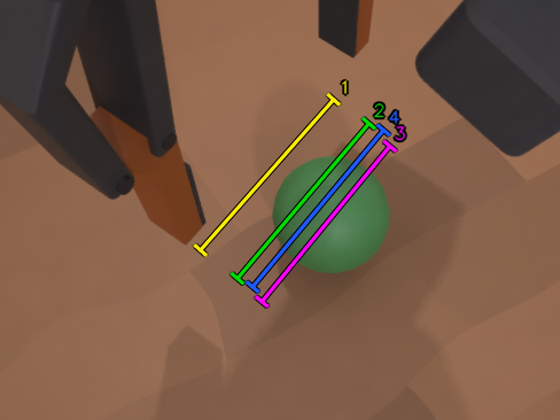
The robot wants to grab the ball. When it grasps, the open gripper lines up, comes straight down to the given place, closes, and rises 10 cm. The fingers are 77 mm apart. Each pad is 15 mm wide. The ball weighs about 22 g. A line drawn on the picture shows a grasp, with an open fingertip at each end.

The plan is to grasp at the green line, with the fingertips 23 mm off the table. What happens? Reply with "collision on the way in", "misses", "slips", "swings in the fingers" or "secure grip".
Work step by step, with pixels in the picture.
Open fingertips: [237, 278] and [368, 123]
Way in: clear.
The fingers overlap it by 18 mm from their tips.
Width at the pads: 39 mm
Once gripped, the pads press on it about 15° from head-on.
Weight: about 22 g
Center of mass: [331, 215], 10 mm horizontally from the middle of where it's gripped
The pads can hold that.
Answer: secure grip
